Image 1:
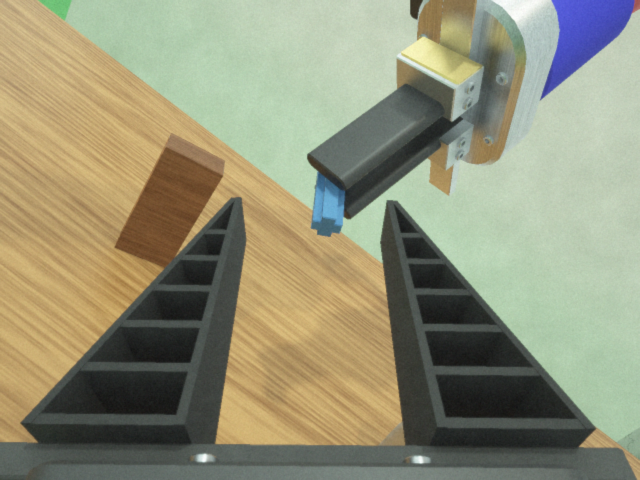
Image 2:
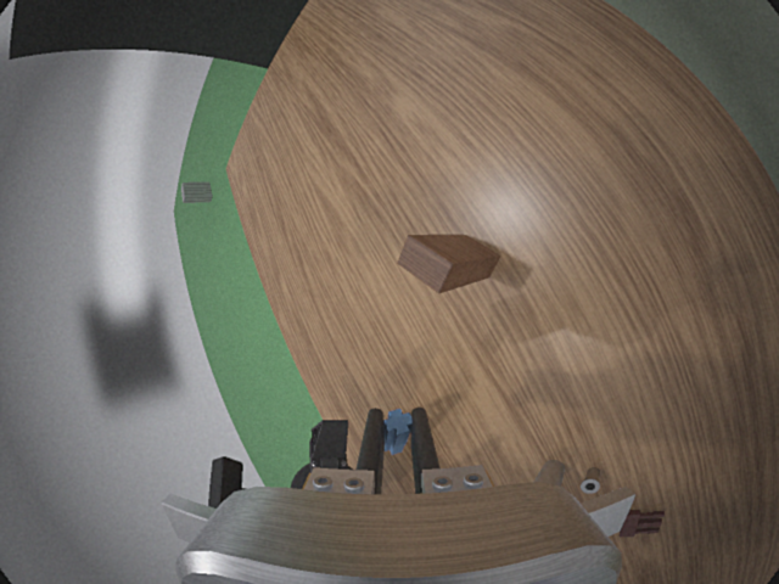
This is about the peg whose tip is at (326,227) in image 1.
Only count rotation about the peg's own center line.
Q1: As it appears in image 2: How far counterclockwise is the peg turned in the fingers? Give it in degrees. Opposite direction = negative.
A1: 19
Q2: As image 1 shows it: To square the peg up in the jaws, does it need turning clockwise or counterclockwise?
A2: Counterclockwise
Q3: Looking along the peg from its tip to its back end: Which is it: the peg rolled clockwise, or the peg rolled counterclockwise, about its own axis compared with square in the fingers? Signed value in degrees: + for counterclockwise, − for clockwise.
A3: -19
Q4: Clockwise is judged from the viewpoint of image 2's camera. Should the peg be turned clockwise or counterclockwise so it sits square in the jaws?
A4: Clockwise
